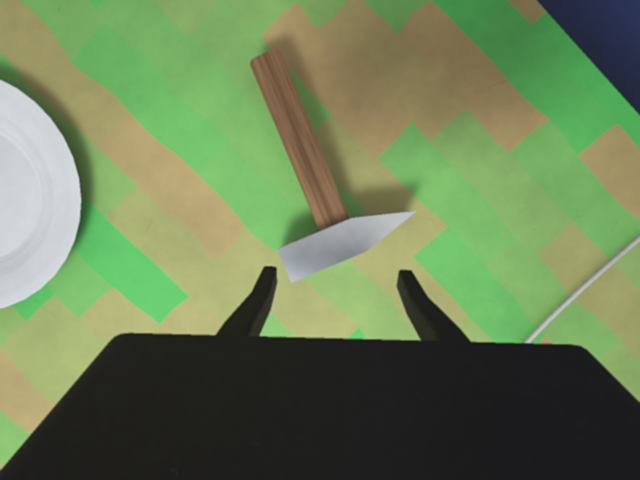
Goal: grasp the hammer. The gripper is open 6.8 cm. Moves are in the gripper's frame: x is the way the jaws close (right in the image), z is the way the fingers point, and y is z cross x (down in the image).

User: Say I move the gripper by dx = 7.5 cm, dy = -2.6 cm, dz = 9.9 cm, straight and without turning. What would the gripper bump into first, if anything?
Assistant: Nothing

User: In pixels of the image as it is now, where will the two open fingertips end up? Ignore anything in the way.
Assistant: (385, 186) and (469, 188)

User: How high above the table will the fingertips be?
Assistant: 2.5 cm

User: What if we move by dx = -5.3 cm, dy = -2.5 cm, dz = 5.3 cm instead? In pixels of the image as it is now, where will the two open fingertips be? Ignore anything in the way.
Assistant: (209, 201) and (308, 203)

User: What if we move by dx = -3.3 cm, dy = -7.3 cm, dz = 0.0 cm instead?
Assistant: (201, 140) and (345, 144)
